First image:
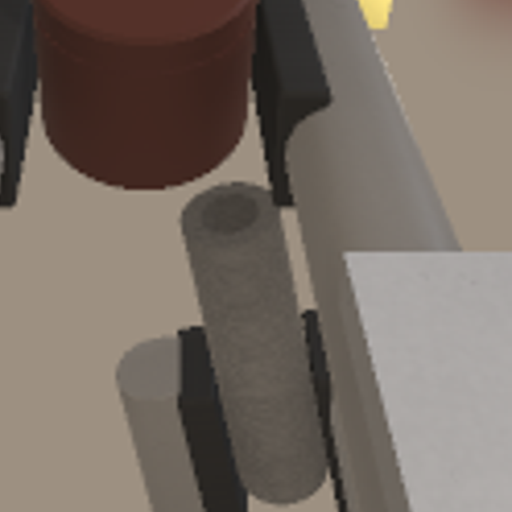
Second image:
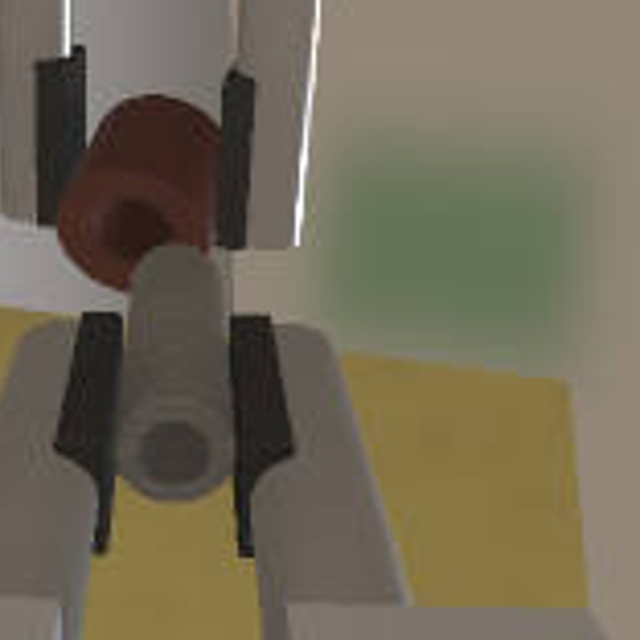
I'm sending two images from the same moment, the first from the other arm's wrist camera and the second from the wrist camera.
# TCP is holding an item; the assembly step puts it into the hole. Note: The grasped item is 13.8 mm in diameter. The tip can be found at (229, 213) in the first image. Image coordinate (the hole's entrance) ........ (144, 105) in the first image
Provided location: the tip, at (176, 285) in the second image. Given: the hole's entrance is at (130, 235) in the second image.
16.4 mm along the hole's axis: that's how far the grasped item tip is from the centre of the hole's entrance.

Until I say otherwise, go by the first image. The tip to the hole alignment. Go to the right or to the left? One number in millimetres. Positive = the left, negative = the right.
+11.9
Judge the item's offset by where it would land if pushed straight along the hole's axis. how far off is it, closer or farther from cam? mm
closer, 3.9 mm
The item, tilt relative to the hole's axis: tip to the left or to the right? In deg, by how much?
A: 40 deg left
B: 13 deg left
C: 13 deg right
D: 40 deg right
B
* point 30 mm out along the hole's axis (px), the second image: (80, 358)
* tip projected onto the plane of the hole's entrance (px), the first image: (235, 132)
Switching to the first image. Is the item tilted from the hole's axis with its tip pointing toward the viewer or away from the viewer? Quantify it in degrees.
away, 16 deg
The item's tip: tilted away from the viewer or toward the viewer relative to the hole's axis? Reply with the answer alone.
away
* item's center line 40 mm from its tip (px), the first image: (277, 437)
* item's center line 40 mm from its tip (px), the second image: (174, 426)
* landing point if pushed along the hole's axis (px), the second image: (197, 221)
